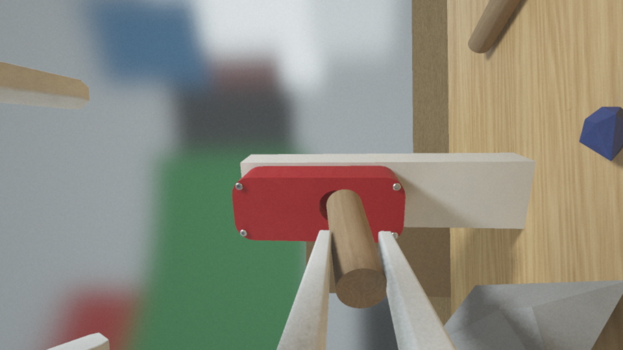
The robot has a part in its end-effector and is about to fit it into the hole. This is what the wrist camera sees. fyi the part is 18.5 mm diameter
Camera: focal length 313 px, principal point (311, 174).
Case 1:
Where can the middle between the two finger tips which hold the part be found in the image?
(354, 240)
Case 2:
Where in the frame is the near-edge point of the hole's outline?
(336, 190)
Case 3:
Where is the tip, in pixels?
(344, 205)
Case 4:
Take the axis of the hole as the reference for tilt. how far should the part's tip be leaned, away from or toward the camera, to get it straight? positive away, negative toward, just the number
+8.2°
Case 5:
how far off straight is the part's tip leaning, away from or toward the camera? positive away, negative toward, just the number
-8.2°
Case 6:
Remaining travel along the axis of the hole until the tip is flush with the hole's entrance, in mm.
26 mm
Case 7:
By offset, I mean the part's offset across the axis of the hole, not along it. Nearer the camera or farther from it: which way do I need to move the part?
Farther from it.
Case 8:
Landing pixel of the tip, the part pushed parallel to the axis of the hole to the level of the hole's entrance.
(343, 189)
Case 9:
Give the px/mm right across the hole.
1.6
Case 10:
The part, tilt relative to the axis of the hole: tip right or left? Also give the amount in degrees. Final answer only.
left, 5.7°
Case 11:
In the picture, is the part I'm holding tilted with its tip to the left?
Yes
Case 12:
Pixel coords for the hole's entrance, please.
(336, 206)
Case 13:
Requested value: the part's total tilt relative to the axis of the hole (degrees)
10.0°
